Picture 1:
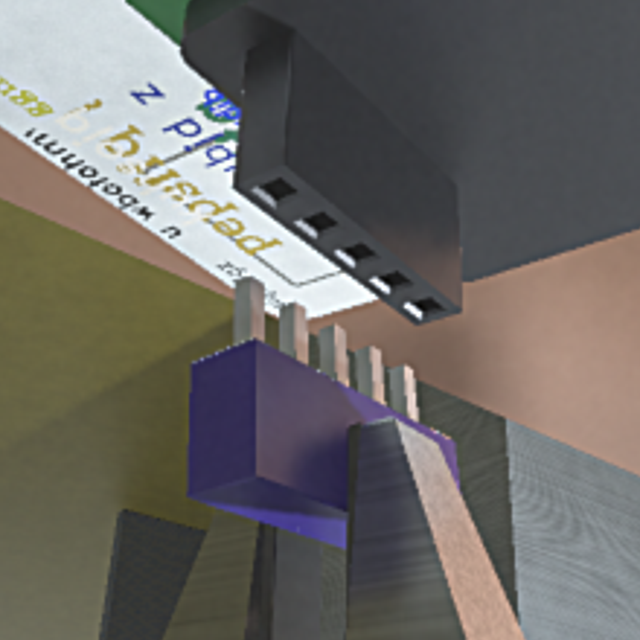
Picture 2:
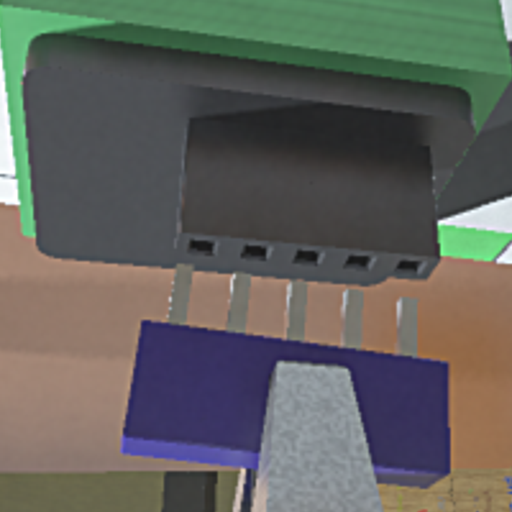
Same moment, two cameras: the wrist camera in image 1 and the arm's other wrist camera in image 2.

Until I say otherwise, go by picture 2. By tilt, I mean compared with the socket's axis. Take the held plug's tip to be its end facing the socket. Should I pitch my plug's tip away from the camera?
Yes.

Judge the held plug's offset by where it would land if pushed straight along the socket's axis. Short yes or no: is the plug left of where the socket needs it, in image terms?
Yes

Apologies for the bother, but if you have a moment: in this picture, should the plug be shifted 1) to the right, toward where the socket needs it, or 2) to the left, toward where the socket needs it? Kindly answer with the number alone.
1

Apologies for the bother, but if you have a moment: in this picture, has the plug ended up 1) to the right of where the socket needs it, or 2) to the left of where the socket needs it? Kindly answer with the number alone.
2

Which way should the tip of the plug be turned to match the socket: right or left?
Left

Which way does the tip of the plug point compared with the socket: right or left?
Right

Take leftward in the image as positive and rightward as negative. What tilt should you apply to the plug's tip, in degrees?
4.1°

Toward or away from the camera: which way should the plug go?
Away from the camera

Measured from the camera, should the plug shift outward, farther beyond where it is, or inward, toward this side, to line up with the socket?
Outward
